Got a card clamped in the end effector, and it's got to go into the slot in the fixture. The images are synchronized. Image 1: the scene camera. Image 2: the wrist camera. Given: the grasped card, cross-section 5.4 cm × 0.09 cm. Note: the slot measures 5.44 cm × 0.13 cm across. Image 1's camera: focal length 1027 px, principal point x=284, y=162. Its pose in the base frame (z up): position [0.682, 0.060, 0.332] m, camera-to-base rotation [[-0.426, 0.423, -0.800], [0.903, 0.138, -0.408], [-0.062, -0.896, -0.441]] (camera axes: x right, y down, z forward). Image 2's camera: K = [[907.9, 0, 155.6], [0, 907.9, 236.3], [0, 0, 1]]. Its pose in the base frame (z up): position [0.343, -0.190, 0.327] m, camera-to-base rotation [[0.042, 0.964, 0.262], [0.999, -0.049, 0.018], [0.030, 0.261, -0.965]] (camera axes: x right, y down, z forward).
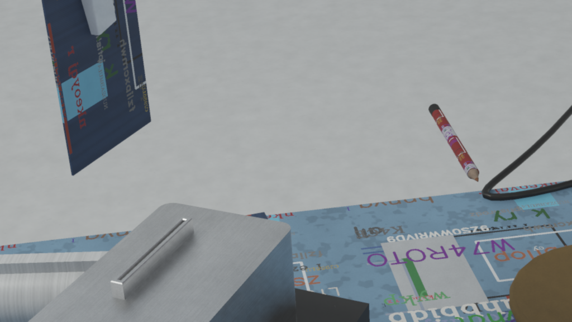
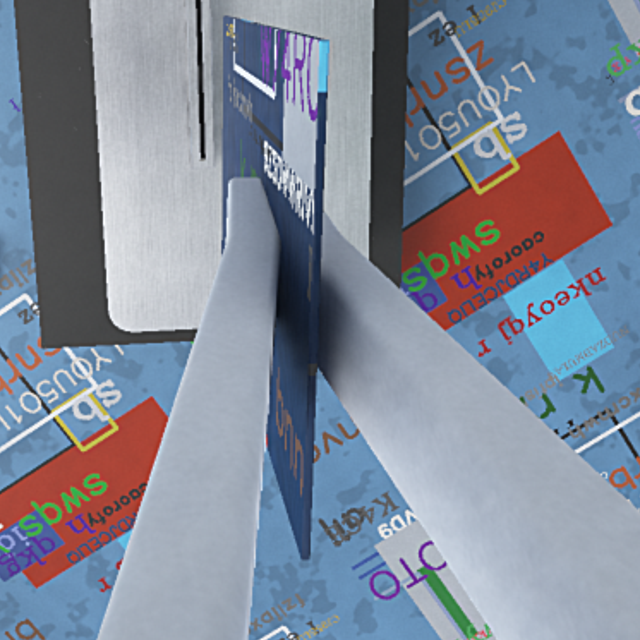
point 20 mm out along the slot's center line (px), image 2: x=206, y=55
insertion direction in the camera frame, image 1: [0.06, 0.90, 0.44]
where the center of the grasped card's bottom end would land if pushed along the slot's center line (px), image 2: x=201, y=120
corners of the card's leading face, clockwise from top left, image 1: x=73, y=174, x=147, y=122, x=149, y=123, x=75, y=174
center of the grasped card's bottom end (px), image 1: x=113, y=147
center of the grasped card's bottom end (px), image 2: x=224, y=162
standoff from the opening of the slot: 57.4 mm
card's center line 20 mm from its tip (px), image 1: x=106, y=102
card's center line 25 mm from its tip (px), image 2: x=240, y=190
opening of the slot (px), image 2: x=200, y=49
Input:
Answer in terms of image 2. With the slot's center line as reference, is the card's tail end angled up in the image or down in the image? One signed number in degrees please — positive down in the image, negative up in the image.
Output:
0
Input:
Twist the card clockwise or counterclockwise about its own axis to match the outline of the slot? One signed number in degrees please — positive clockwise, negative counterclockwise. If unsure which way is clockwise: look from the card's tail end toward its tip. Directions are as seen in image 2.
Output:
-2
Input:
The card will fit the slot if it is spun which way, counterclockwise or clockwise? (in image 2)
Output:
counterclockwise
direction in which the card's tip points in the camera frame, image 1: [0.06, 0.90, 0.44]
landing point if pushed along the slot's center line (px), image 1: x=131, y=267
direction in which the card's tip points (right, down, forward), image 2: [-0.03, -0.26, 0.96]
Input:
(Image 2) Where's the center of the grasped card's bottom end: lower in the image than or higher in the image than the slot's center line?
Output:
lower
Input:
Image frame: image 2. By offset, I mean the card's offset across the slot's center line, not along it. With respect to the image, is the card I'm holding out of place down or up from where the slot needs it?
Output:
down
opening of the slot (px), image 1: x=153, y=247
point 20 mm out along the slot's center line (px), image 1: x=147, y=208
